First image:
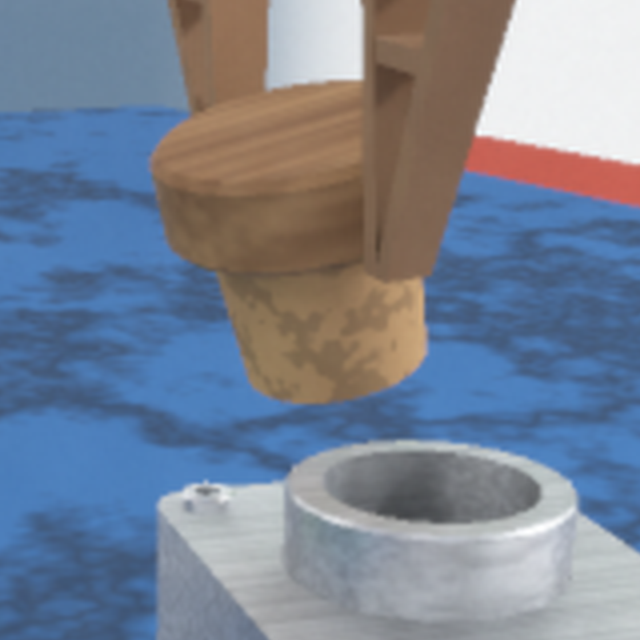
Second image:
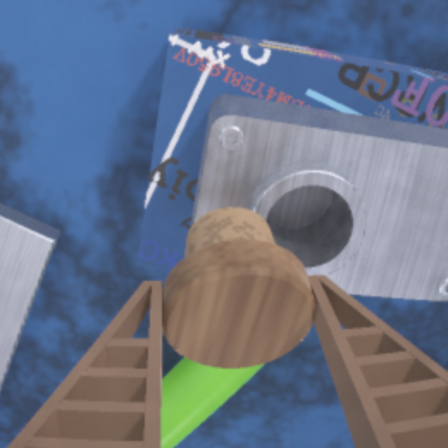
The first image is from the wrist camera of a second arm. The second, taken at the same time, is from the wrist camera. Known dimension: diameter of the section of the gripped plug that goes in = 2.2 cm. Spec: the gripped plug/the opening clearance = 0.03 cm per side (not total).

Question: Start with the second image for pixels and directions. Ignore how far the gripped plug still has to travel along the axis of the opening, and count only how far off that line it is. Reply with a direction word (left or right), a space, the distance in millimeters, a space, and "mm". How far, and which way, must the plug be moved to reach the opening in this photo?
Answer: right 19.6 mm
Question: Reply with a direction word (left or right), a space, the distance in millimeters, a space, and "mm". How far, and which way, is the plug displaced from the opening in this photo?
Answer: left 19.6 mm
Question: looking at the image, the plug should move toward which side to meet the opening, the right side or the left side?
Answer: the right side
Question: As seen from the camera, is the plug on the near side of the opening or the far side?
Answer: near
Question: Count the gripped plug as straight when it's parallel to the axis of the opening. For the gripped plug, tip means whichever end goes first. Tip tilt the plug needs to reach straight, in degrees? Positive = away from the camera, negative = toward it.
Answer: +16°
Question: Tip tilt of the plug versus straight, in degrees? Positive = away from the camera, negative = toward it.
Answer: -16°
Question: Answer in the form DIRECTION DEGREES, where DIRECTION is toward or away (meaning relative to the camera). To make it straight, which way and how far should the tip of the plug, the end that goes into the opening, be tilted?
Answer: away 16
